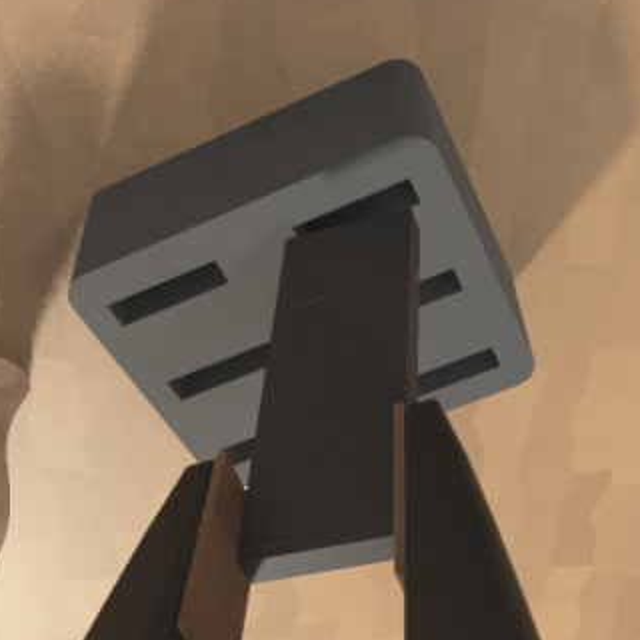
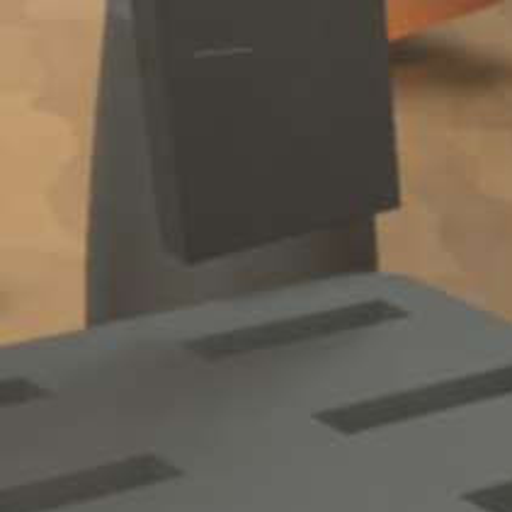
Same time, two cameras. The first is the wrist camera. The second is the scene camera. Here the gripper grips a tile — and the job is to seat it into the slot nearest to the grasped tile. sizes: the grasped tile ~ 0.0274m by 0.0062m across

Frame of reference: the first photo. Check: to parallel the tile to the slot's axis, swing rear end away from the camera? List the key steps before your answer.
Tip at [352, 234]
50 mm back along its center line: [337, 405]
If it were straight, that would be at [365, 393]
The difference has a component of 11.0 px away from the camera
At about 4.27 px/mm, that's 11.0 / 4.27 = 2.6 mm
Its rear end leans asin(2.6 / 50) = 3° that way, so its tip points towards the camera
Answer: No

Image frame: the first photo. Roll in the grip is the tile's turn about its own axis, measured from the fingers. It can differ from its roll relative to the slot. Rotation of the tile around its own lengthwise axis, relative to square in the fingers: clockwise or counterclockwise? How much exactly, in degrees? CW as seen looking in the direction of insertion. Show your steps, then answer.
Across its tip, its midline runs from [291, 249] to [415, 219]
Square in the fingers, that would run from [291, 249] to [415, 219]
So it's rolled about 0°
Answer: 0 degrees

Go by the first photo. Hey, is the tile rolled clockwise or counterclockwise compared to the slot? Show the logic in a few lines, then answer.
Across its tip, its midline runs from [291, 249] to [415, 219]
Matched to the slot, that would run from [294, 254] to [413, 213]
So it's rolled about 6° clockwise
Answer: Clockwise

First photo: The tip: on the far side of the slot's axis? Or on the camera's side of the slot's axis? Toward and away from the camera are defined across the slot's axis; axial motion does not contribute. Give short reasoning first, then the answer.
The first photo: tip at [352, 234], slot at [356, 215]
The second photo: tip at [283, 228], slot at [298, 328]
Let g be the gap along the axis, d the offset away from the first photo's camera, and s the offset to the right in the first photo
s ≈ -1.1 mm
In the first photo it looks 3.8 mm out along the axis: 0.53 g + 0.85 d = 3.8
In the second photo it looks 11.3 mm out along the axis: 0.94 g - 0.33 d + 0.08 s = 11.3
Solving: g = 11.2 mm, d = -2.5 mm
Answer: Camera's side

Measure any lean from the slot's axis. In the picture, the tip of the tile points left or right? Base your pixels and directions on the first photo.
right

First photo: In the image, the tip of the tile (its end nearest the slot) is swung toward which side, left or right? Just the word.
right

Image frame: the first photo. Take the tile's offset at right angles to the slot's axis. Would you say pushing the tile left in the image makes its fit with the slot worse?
Yes

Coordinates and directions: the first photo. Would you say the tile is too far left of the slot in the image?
Yes
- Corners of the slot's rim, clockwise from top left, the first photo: [291, 227], [409, 178], [421, 202], [305, 251]
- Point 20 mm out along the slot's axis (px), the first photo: [360, 268]
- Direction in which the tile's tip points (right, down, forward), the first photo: [0.03, -0.71, 0.70]
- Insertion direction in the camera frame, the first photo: [-0.07, -0.67, 0.74]
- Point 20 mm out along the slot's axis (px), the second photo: [297, 159]
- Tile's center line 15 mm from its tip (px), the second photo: [270, 102]
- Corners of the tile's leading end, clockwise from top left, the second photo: [161, 249], [374, 192], [401, 208], [186, 266]
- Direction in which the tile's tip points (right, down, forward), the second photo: [0.00, 0.86, 0.50]
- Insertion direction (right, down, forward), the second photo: [-0.07, 0.90, 0.42]
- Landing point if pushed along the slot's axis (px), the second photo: [284, 321]
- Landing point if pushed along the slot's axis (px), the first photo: [350, 205]
